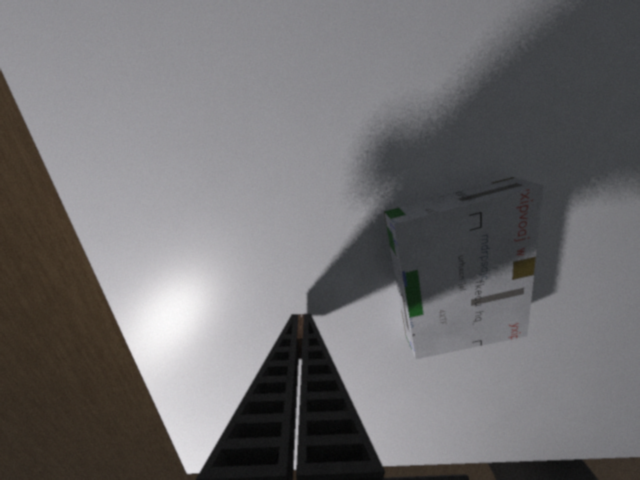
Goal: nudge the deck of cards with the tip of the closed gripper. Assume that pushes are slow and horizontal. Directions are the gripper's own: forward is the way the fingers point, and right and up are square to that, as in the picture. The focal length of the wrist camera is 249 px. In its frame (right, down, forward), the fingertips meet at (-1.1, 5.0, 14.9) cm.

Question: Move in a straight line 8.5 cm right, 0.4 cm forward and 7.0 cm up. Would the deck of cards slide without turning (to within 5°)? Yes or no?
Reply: No

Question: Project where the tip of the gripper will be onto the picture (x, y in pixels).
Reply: (469, 208)

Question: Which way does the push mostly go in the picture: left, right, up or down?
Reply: right

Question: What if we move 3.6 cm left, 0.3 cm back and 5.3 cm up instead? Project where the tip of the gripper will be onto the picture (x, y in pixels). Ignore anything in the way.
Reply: (220, 252)

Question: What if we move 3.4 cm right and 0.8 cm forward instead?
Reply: (356, 312)

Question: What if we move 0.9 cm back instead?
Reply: (301, 336)

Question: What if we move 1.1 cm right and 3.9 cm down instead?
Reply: (320, 365)

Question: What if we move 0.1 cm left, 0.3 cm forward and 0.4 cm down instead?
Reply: (300, 326)
